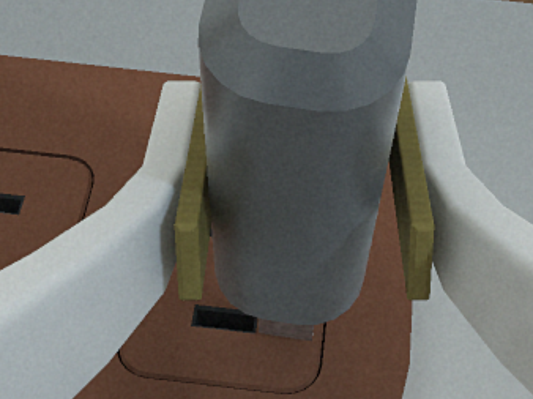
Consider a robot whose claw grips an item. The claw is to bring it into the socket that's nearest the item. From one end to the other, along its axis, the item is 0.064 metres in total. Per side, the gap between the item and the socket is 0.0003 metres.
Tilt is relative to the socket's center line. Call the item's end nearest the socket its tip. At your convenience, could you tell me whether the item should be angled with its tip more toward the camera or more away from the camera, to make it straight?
Toward
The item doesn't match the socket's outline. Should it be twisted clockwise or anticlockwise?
anticlockwise
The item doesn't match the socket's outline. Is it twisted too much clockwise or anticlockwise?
clockwise
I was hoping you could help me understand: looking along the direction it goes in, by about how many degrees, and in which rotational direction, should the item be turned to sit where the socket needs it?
2° counterclockwise
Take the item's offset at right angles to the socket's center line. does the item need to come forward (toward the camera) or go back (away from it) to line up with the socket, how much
back, 2 mm
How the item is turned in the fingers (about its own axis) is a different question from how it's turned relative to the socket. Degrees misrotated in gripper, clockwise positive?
+8°
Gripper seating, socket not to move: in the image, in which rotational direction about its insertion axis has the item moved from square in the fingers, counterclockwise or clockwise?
Clockwise
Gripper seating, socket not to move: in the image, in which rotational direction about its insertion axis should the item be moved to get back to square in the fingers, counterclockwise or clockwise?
Counterclockwise
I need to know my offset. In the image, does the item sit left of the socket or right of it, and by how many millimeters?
Right of it, 8 mm
